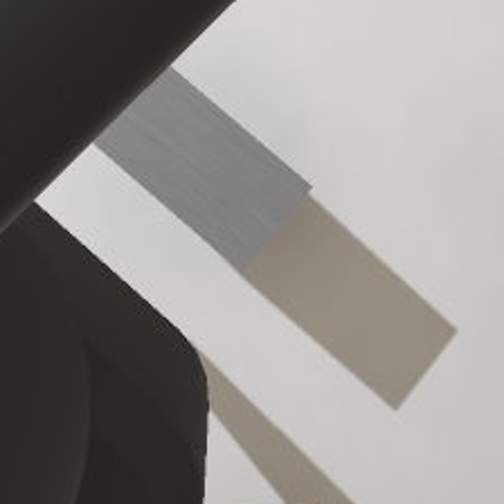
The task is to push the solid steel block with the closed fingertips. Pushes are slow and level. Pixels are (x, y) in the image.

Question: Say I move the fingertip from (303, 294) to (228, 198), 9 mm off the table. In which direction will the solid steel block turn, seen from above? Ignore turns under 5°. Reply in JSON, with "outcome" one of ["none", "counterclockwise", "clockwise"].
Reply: {"outcome": "none"}
